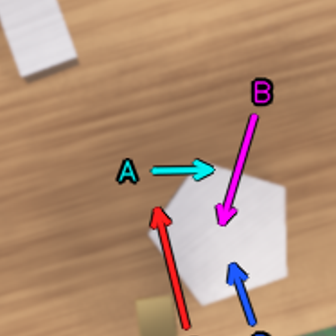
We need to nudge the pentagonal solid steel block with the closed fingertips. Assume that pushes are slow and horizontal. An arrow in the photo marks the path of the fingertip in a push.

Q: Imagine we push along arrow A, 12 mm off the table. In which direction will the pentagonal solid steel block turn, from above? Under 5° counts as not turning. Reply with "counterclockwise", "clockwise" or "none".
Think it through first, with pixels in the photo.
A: The push goes from (154, 170) to (210, 169).
In the photo, it goes mostly right.
The center of mass is at (221, 231).
The push's line passes above the center of mass.
Pushing right, above the center of mass, turns it clockwise.
Answer: clockwise
